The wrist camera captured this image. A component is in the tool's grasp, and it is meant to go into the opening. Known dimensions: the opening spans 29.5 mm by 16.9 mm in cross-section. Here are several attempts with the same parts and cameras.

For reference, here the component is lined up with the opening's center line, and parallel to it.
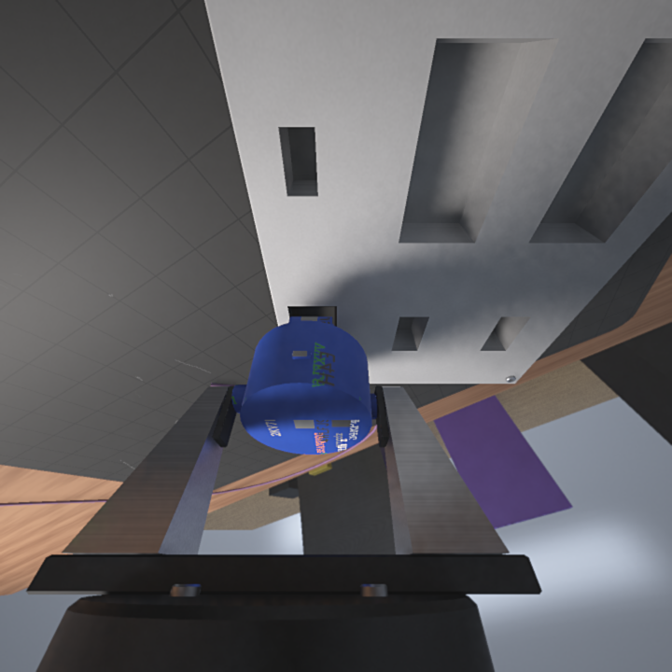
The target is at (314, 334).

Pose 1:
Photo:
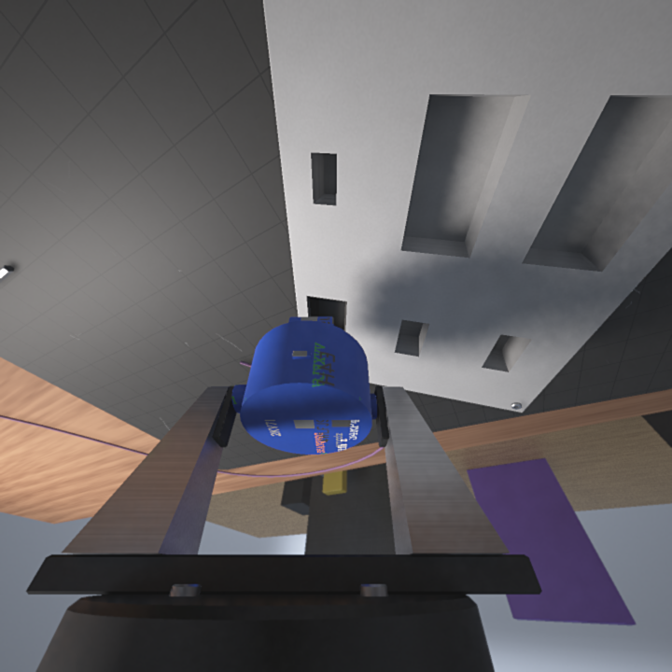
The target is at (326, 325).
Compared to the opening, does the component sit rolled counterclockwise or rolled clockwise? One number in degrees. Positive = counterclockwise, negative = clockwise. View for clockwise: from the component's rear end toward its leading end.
0

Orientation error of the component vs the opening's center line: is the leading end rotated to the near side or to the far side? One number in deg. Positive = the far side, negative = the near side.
0

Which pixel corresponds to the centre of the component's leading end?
(314, 341)

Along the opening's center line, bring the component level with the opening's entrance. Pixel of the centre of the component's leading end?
(326, 313)

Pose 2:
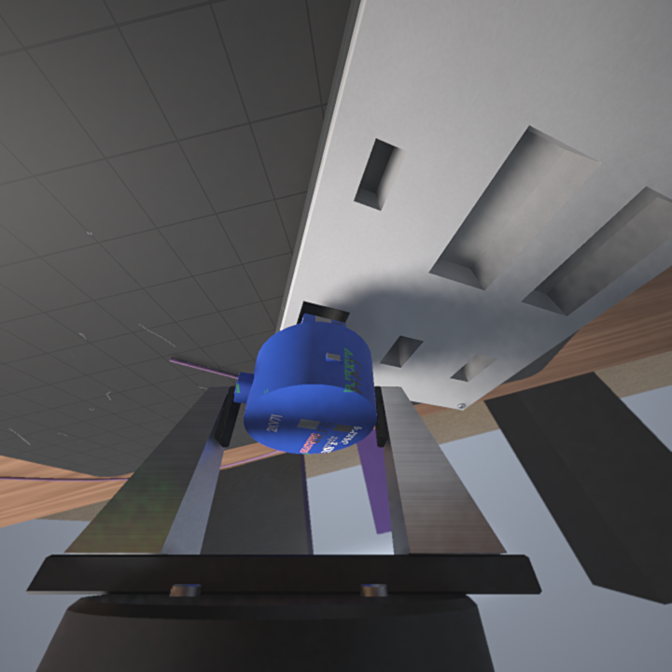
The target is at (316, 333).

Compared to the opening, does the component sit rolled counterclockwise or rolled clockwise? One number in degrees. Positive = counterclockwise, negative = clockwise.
0

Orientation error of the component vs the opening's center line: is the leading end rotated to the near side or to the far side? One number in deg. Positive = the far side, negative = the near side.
0

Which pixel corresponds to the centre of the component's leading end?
(315, 341)

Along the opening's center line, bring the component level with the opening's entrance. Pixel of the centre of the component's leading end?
(316, 333)

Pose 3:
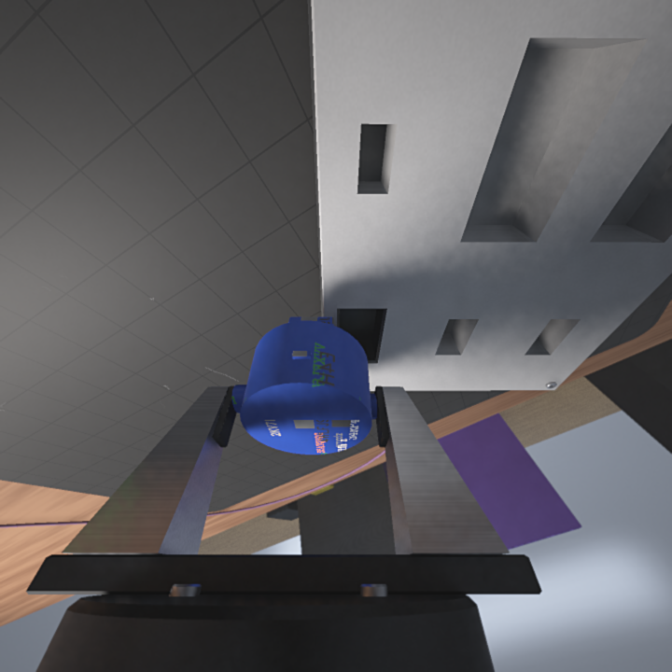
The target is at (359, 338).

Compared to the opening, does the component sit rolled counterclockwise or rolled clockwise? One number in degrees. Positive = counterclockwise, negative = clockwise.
0

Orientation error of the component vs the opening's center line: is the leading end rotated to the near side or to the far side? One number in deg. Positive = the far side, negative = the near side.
-3

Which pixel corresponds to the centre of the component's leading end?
(314, 341)

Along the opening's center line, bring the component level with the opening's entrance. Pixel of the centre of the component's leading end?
(314, 339)

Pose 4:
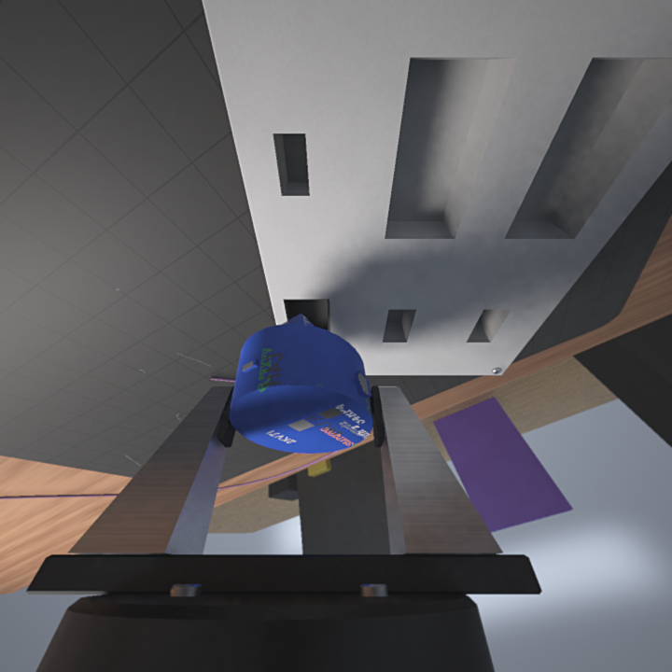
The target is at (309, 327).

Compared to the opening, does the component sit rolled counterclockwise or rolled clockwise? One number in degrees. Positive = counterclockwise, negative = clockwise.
32

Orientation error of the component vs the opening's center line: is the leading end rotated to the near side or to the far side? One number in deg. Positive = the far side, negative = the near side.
1

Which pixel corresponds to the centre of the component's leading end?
(306, 342)

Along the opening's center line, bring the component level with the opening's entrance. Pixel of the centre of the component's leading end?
(308, 323)

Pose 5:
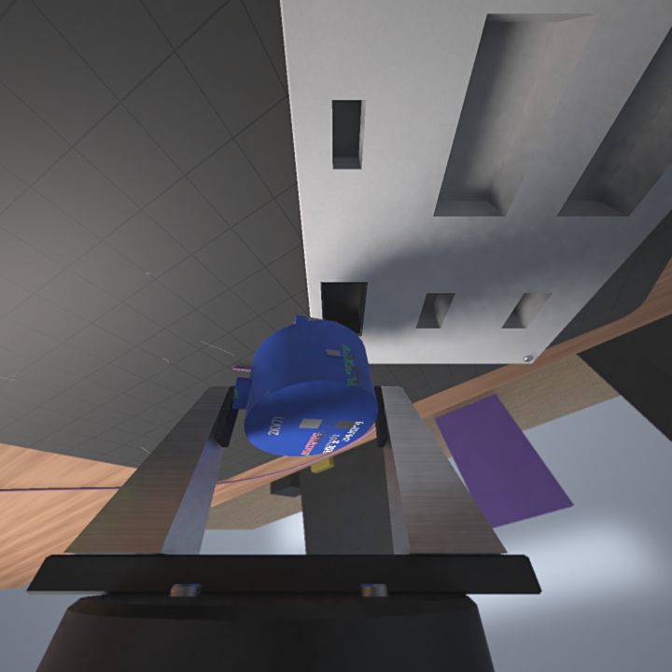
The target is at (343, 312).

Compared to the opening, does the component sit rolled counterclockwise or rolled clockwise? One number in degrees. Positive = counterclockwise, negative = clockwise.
-19

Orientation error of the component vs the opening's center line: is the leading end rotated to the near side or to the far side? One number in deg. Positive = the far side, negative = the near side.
1

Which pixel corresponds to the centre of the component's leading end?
(308, 342)

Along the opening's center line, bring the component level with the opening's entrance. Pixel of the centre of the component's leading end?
(310, 319)

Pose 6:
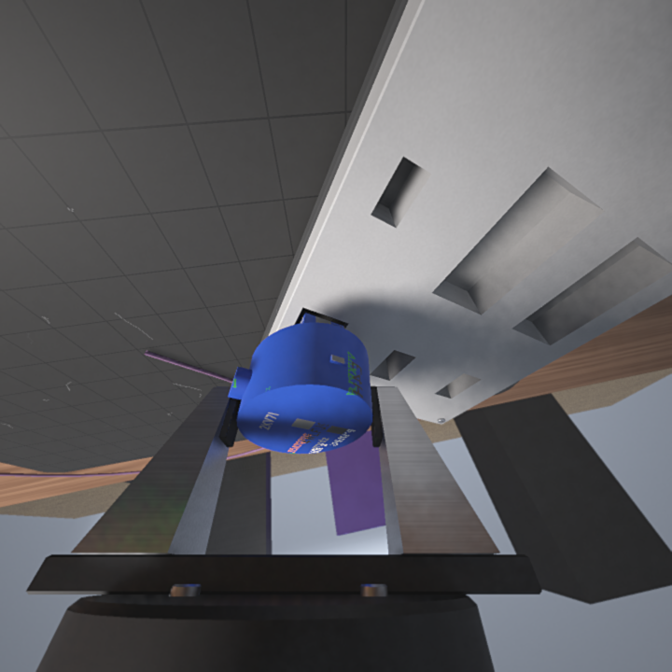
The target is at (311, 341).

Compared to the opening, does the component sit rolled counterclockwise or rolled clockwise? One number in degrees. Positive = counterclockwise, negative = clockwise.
0

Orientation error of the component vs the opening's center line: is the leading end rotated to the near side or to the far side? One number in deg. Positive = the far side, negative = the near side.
0

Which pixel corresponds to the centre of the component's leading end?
(311, 341)

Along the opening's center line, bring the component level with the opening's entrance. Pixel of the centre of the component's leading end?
(311, 341)

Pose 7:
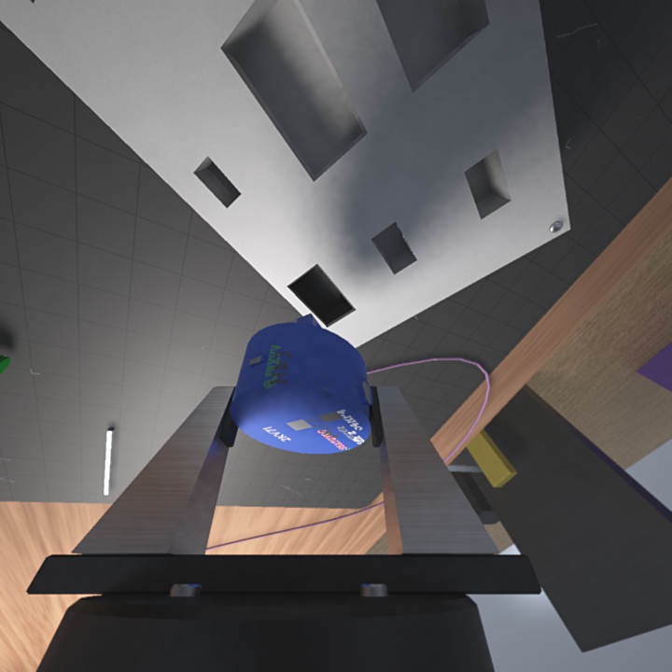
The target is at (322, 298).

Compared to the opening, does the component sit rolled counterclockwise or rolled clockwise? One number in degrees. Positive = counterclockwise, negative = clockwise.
-10

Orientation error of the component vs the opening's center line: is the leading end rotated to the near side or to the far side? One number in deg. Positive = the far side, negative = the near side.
-7

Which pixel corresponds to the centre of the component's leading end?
(311, 341)

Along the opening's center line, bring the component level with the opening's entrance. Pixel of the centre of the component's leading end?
(314, 304)
